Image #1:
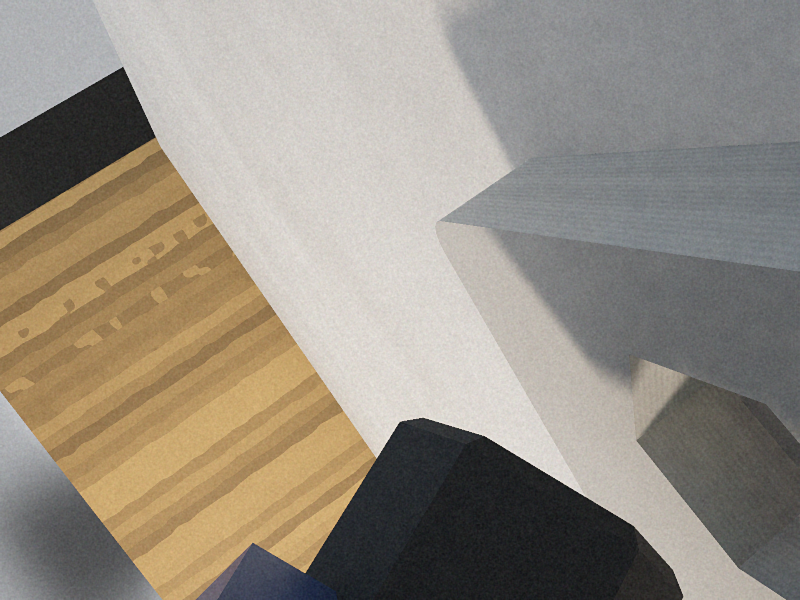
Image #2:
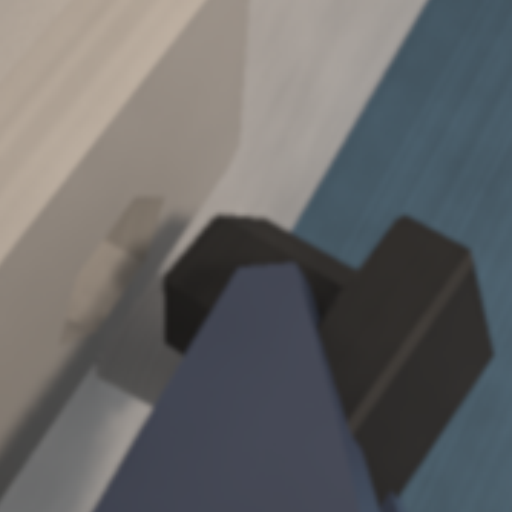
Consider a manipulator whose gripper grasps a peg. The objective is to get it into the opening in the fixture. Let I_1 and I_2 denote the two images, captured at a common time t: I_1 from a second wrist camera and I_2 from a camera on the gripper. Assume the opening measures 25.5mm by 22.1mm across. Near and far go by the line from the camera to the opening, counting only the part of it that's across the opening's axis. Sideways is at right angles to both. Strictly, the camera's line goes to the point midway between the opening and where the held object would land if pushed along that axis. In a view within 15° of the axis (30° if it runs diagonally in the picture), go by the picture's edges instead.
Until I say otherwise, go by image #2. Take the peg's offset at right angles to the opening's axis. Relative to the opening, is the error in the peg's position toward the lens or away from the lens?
Away from the lens

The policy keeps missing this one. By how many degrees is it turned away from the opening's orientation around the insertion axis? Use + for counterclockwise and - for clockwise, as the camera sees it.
6°

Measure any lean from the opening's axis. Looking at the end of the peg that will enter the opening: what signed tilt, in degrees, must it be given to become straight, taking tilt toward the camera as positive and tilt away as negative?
21°

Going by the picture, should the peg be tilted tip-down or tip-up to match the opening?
tip-down

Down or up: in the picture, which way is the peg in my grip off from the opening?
up
